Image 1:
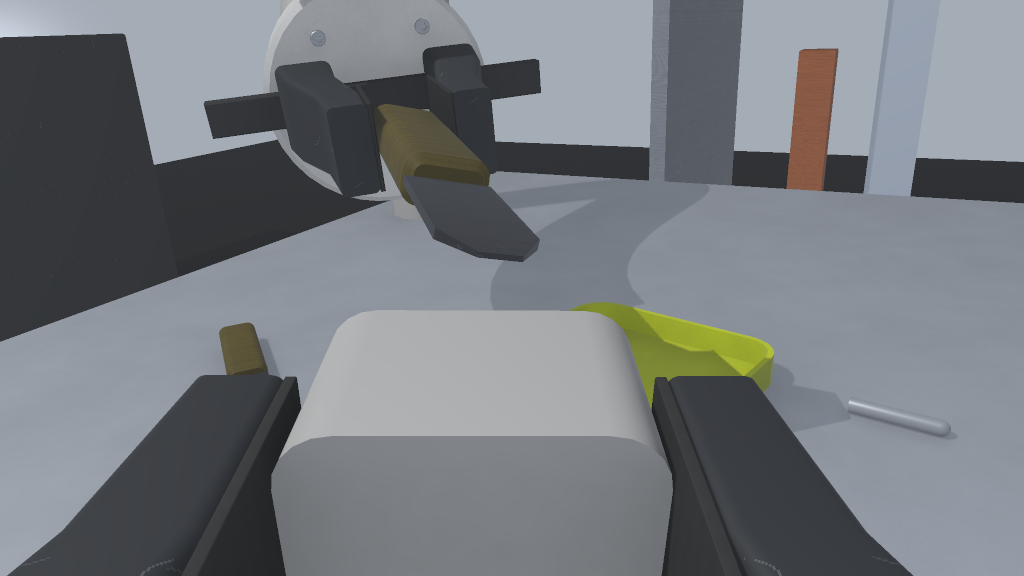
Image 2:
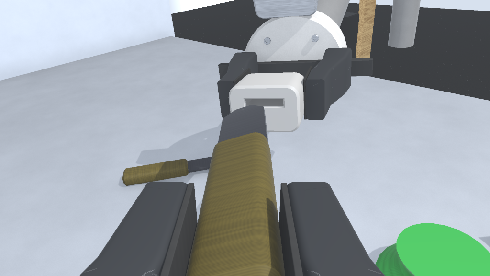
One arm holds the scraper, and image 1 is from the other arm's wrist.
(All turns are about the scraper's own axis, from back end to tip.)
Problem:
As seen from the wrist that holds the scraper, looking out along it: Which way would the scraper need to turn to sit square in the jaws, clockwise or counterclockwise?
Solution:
clockwise
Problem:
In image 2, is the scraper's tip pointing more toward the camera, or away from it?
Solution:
away
